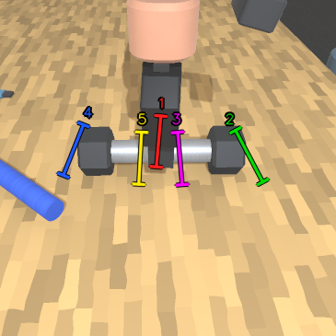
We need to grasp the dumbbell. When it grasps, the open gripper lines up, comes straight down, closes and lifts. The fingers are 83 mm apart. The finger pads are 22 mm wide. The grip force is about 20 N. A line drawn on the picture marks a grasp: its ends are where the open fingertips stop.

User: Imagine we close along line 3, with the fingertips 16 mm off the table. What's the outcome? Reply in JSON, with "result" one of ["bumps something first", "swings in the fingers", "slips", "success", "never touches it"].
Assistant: {"result": "success"}
